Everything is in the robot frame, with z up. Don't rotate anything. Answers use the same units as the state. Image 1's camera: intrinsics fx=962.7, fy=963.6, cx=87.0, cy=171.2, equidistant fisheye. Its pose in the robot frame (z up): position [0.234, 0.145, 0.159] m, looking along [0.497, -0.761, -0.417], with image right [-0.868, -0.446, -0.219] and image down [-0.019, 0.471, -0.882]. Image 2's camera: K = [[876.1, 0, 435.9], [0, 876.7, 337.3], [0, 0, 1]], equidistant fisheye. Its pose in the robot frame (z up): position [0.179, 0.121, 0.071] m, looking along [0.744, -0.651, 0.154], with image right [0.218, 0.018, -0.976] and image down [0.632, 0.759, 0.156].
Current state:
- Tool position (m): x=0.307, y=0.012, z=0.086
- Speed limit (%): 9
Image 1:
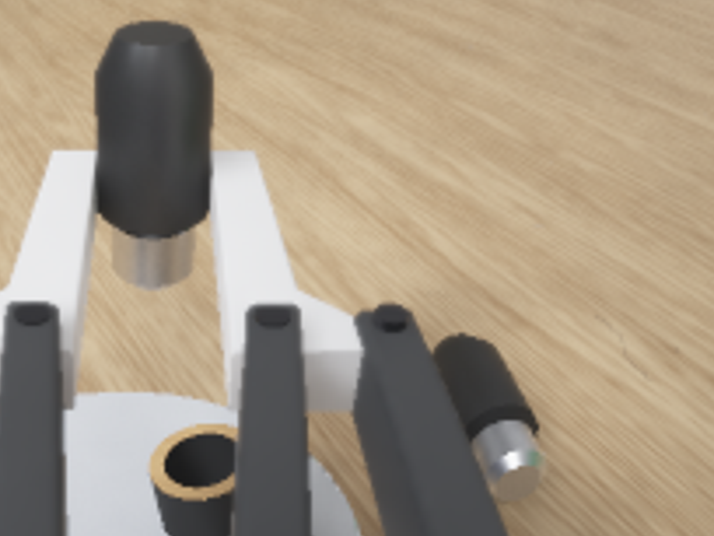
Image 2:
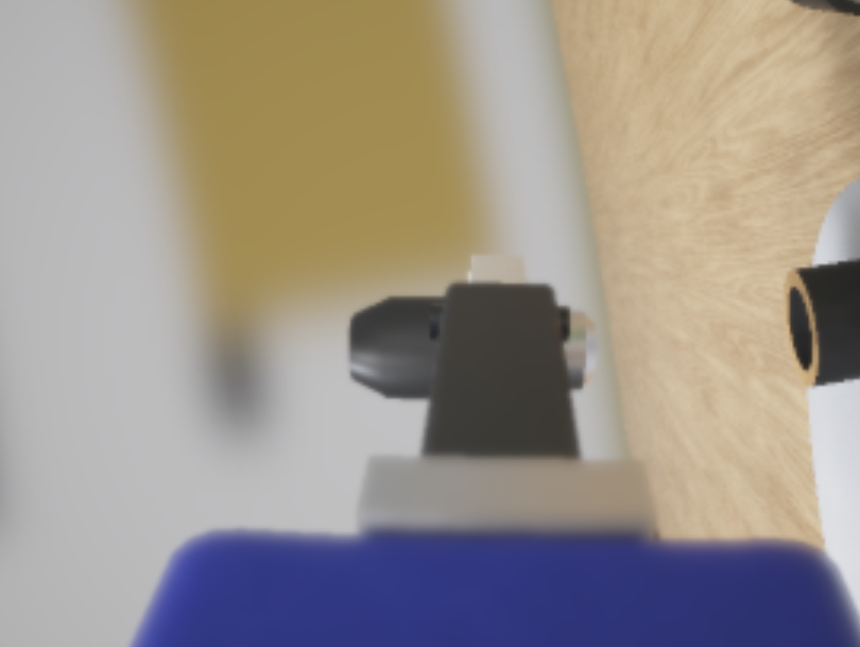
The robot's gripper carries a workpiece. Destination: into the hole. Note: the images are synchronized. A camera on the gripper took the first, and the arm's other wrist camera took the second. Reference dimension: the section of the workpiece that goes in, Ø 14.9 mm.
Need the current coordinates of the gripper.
x=0.307, y=0.012, z=0.086
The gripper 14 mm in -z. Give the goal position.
x=0.307, y=0.012, z=0.072
